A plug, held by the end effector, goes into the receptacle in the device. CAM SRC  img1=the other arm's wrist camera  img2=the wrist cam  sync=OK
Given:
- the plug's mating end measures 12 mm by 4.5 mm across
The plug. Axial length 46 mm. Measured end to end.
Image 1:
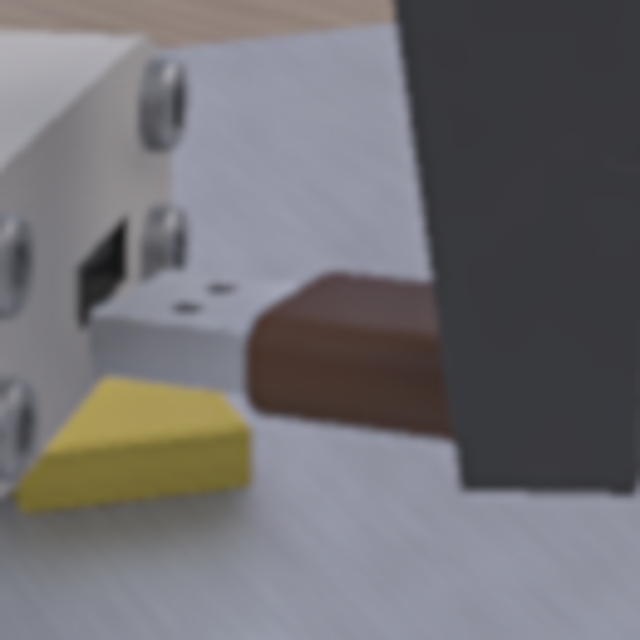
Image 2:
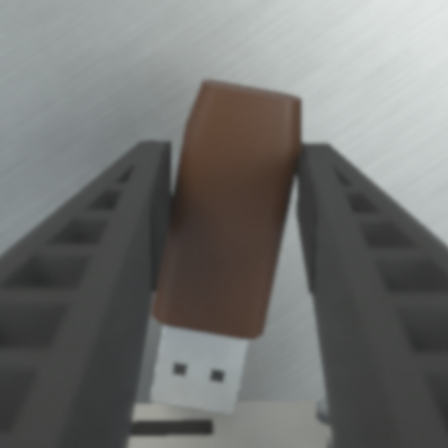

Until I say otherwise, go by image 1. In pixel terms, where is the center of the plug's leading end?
(127,321)
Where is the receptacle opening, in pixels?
(103,272)
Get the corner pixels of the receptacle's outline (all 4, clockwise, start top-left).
(127,211), (128,278), (77,335), (76,266)
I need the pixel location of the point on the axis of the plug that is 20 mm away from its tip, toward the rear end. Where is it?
(401,355)
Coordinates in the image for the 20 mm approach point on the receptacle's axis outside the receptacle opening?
(388,292)
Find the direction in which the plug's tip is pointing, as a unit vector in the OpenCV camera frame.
[-0.86, -0.16, 0.49]
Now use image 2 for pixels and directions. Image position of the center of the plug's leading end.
(192,402)
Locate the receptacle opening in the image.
(169,427)
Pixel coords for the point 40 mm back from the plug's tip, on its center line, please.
(244,130)
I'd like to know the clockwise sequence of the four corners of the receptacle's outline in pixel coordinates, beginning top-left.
(125,420), (212,418), (214,435), (123,437)
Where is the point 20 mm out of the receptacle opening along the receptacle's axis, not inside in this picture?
(168,292)
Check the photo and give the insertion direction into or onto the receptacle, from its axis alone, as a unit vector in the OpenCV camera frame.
[-0.01, 0.98, 0.20]
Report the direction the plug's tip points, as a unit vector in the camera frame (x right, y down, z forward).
[-0.19, 0.96, 0.20]
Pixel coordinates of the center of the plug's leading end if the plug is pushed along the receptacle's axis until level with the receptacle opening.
(192,420)
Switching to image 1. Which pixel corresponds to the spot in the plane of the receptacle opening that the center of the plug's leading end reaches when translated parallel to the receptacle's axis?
(90,318)
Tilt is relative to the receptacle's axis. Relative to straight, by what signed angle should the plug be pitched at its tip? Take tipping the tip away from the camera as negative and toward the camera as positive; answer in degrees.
+10°
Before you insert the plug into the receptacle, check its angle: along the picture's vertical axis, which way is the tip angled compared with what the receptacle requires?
Up
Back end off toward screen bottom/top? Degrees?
Toward screen bottom, 2°
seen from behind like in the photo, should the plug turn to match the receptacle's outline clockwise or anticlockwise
anticlockwise
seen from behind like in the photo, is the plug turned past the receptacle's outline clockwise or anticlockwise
clockwise
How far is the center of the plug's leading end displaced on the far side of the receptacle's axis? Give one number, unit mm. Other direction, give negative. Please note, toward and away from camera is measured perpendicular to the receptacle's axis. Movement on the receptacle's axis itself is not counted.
-2.3
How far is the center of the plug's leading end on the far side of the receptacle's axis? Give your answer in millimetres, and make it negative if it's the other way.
-2.3
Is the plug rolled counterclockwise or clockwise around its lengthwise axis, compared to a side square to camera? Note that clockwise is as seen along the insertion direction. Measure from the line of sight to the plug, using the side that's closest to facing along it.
counterclockwise
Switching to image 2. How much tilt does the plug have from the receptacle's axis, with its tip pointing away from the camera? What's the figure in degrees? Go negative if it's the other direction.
+1
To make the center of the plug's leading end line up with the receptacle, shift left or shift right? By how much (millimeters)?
left, 3.3 mm
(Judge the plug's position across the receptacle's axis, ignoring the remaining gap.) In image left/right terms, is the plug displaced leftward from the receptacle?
No
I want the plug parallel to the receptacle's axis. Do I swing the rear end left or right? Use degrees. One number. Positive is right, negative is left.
-10
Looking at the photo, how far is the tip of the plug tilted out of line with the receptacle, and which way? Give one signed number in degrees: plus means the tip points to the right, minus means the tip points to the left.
-10°
